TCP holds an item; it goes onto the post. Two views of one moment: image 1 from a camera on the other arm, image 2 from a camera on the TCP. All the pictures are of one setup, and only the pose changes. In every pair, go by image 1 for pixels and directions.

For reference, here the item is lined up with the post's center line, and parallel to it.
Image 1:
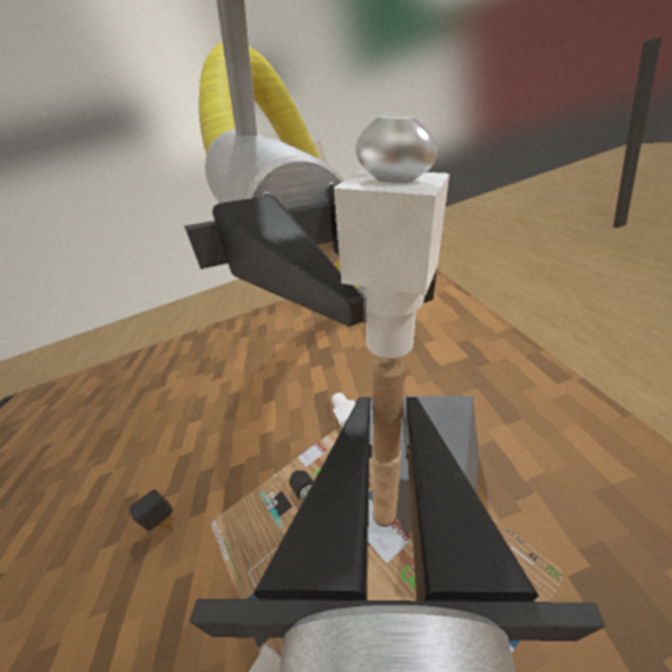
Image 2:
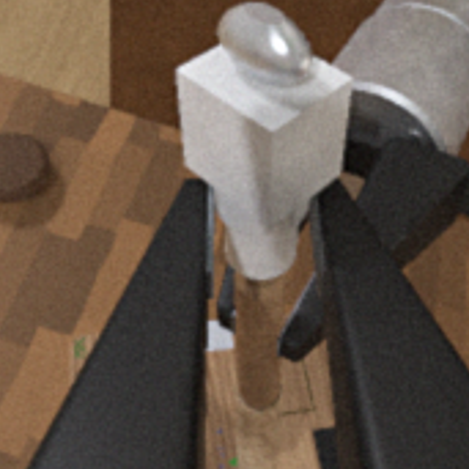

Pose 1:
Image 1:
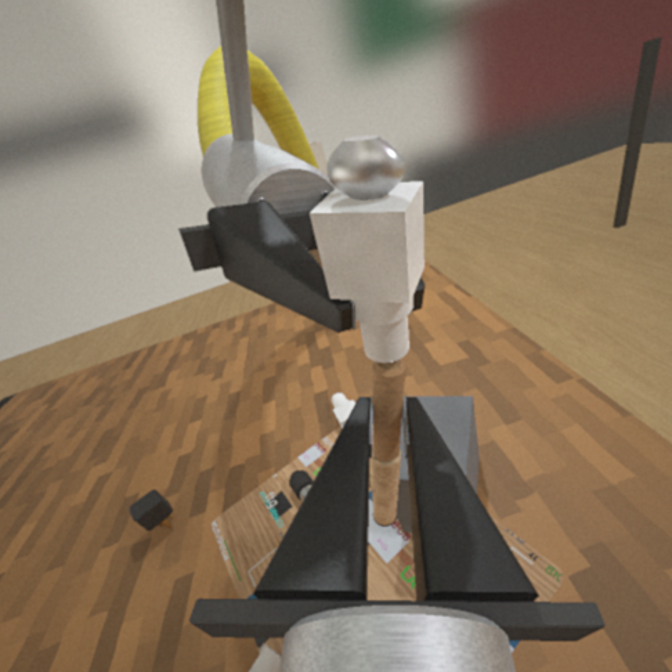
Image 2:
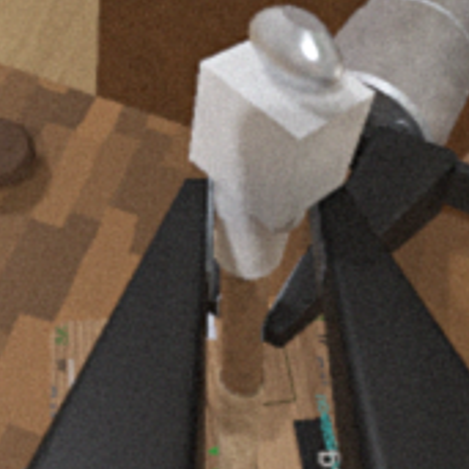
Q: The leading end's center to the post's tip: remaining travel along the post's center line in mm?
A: 6.1 mm

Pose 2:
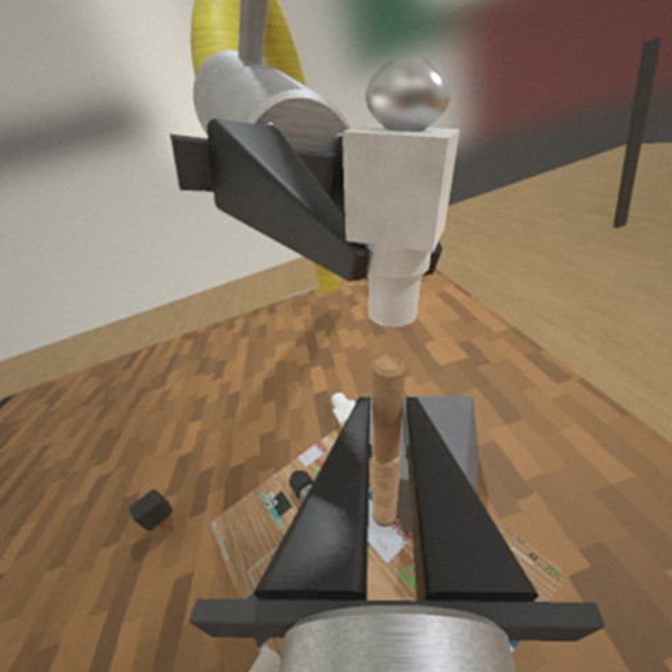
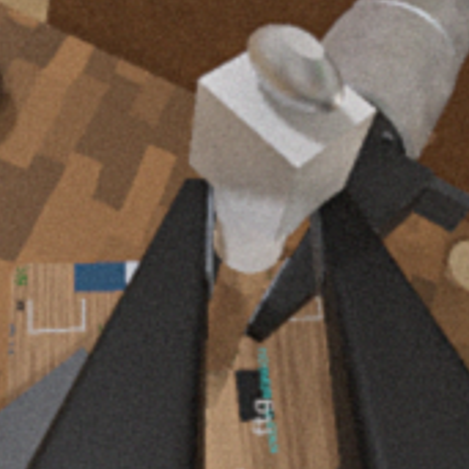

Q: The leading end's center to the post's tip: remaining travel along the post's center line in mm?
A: 20.7 mm
